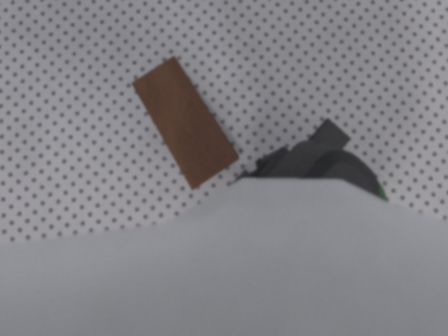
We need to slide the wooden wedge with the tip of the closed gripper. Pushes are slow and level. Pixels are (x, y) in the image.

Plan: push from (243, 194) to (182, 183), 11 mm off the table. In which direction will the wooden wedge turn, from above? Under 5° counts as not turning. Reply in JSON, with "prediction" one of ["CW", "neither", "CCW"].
{"prediction": "CW"}

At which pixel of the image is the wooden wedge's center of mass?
(191, 132)

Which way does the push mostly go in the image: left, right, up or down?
left
